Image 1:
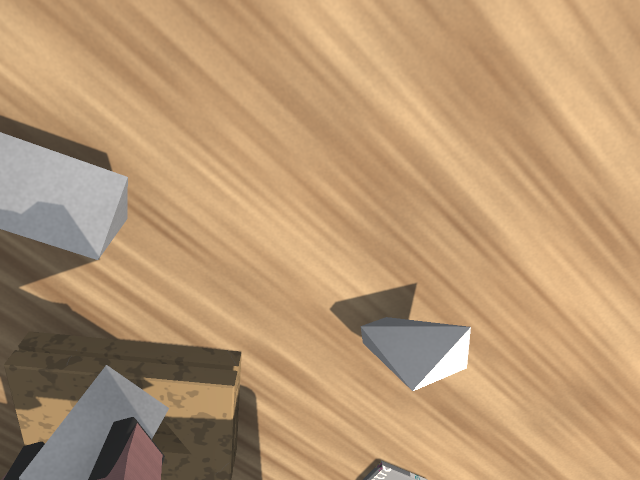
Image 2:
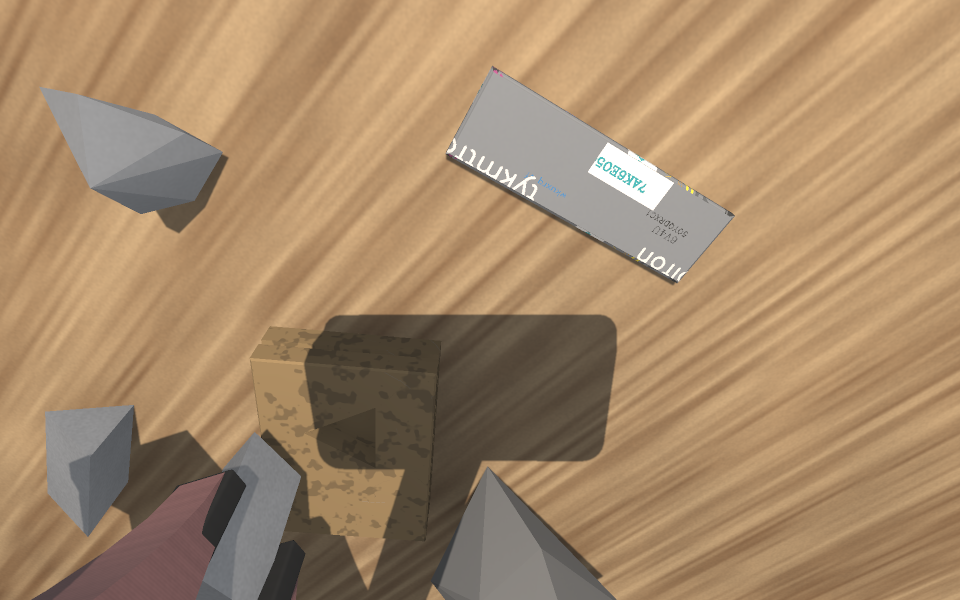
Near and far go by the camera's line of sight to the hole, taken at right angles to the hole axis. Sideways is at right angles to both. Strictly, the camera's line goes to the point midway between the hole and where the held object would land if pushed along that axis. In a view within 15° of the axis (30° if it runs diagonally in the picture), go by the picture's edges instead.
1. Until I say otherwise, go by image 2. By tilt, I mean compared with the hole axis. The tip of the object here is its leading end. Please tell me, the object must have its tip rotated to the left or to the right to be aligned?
To the right.
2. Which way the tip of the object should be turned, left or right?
It should be turned to the right.
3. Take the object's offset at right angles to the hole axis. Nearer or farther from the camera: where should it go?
nearer
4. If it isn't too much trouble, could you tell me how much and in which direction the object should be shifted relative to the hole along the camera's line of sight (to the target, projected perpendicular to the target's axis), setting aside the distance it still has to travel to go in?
10 mm toward the camera
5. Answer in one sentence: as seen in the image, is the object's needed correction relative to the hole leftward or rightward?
Its needed correction is rightward.
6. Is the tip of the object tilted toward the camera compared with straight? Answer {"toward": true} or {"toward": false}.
{"toward": true}
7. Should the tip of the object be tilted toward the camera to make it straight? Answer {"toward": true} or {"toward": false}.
{"toward": false}
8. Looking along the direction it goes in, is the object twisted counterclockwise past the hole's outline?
Yes.
